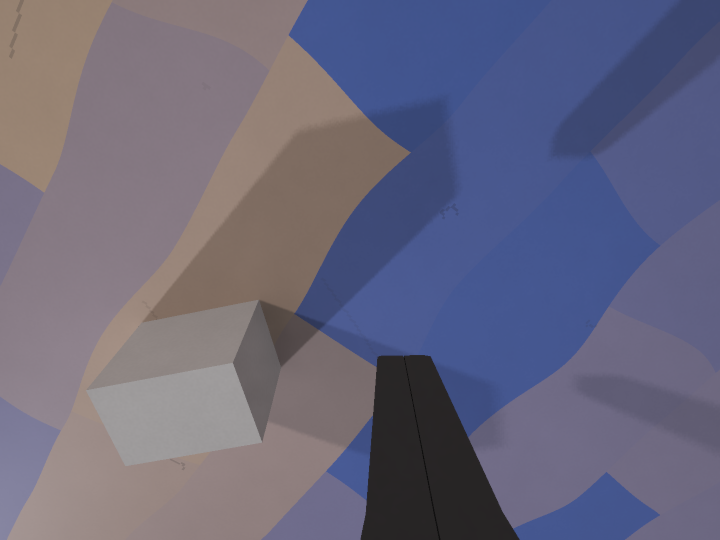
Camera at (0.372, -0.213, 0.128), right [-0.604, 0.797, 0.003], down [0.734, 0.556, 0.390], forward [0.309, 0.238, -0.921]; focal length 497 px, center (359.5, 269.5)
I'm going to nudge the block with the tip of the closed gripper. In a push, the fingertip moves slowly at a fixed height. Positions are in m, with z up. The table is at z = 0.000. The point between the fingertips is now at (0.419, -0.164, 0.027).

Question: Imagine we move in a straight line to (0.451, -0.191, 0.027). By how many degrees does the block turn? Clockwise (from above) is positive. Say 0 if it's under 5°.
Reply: 0
